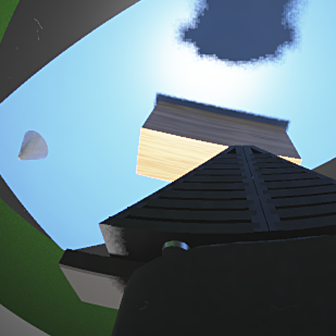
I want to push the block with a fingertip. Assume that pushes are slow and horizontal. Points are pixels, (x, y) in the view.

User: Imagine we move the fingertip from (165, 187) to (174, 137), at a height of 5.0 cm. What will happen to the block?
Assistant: It slides, and turns clockwise by about 35° (seen from above).
